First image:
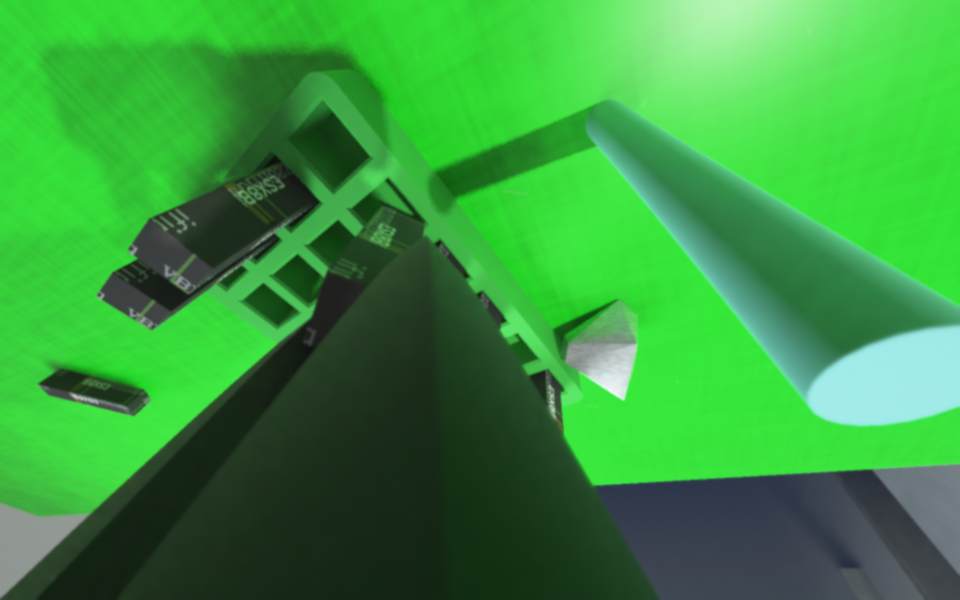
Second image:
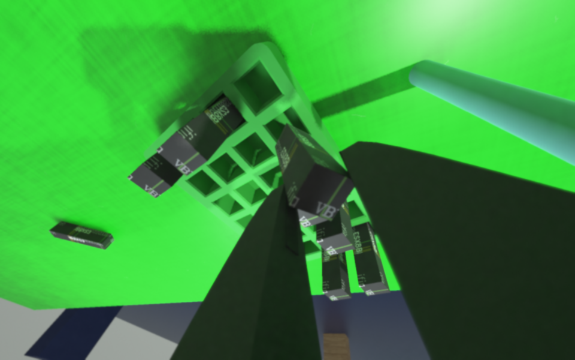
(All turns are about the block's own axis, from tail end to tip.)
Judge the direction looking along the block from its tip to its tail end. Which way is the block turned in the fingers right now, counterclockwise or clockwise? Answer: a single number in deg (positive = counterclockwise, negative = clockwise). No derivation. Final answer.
-27

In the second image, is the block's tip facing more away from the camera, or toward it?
away

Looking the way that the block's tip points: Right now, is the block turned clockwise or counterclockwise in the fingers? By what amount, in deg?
counterclockwise, 27 degrees
